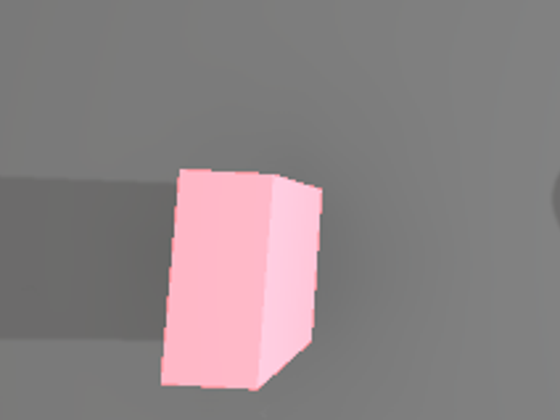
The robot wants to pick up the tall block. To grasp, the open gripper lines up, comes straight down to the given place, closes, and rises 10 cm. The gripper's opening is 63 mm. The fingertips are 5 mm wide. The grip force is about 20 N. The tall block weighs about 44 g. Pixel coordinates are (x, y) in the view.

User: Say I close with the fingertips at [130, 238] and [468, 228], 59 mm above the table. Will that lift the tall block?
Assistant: Yes
